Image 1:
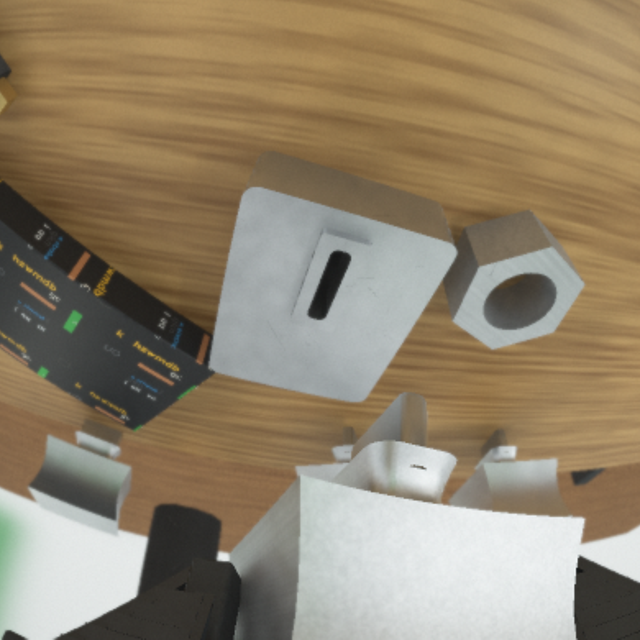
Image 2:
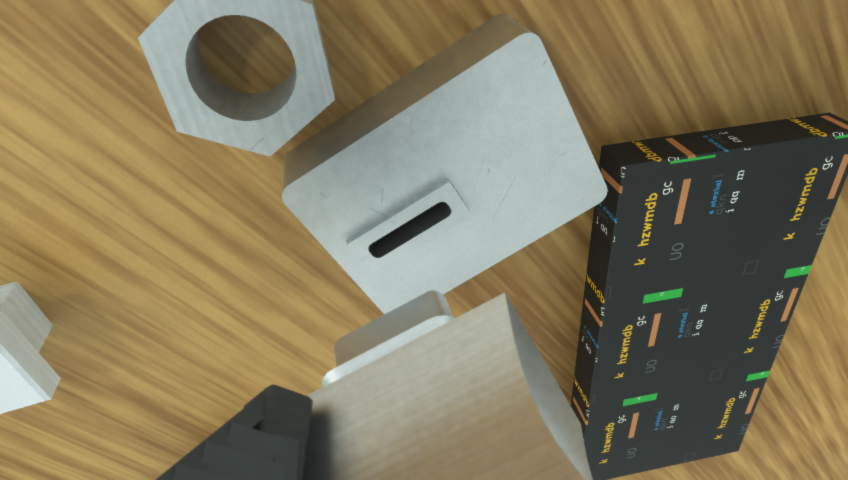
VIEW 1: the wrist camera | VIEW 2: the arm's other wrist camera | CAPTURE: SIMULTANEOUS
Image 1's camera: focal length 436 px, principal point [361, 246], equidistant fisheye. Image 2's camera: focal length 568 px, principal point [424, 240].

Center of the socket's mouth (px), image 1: [328, 287]
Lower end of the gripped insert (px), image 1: [386, 425]
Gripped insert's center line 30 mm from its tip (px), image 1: [379, 571]
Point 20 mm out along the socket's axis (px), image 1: [325, 343]
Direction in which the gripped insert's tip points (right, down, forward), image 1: [0.07, -0.57, 0.82]
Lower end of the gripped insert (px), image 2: [389, 321]
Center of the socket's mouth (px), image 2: [409, 230]
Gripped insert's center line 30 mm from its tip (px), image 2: [421, 449]
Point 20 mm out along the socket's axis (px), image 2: [422, 272]
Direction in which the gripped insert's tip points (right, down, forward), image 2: [-0.23, -0.60, 0.77]
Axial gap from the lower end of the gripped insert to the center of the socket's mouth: 44 mm
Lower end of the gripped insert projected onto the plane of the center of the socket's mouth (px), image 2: [367, 214]
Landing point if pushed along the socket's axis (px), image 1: [375, 280]
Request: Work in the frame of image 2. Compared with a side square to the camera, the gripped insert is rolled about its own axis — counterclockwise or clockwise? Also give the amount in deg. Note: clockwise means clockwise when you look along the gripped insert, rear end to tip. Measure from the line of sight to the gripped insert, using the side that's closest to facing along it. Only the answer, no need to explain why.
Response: Counterclockwise, 18 degrees
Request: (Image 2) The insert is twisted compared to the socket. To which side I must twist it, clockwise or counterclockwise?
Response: Counterclockwise
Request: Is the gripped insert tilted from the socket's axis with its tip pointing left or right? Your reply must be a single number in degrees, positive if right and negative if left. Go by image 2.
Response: -2
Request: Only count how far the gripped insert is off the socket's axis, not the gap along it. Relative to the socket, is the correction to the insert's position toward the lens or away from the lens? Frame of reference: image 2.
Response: Away from the lens
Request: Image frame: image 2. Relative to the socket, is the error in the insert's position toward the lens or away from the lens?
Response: Toward the lens
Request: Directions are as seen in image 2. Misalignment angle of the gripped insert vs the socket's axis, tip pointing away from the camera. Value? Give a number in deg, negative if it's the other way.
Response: -5
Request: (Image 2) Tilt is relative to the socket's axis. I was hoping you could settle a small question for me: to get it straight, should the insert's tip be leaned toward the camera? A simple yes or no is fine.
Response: No
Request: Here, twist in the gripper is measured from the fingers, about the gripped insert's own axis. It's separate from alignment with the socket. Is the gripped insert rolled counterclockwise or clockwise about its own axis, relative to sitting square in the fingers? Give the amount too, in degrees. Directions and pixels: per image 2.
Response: Clockwise, 25 degrees
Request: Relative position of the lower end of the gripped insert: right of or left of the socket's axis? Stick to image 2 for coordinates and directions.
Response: Left
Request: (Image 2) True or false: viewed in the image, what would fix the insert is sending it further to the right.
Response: True
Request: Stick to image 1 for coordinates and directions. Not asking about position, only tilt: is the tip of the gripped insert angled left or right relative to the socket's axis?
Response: Right
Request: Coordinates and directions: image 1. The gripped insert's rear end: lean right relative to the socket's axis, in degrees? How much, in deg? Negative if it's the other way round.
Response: -5
